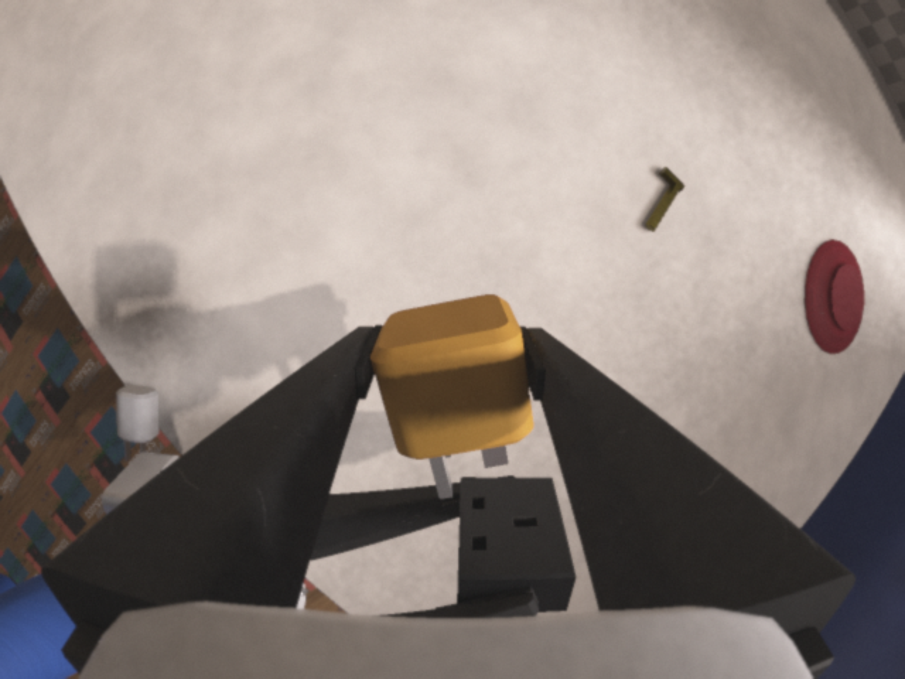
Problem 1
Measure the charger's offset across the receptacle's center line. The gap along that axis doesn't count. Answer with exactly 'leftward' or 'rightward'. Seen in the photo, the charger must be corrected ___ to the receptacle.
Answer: rightward
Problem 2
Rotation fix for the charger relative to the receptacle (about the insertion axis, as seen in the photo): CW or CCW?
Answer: CW
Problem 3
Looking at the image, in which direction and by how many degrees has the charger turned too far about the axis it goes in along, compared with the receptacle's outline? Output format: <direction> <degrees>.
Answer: counterclockwise 3
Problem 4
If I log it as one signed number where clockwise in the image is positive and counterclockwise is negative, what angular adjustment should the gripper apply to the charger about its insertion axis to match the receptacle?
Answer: 3°
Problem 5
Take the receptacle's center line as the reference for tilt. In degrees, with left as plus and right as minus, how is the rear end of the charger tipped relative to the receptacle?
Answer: +11°
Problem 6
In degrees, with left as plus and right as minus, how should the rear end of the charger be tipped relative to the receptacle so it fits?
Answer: -11°
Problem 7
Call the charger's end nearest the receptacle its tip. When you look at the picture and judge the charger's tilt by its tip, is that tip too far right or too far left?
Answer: The tip is too far right.
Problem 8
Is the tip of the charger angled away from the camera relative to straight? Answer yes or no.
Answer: yes
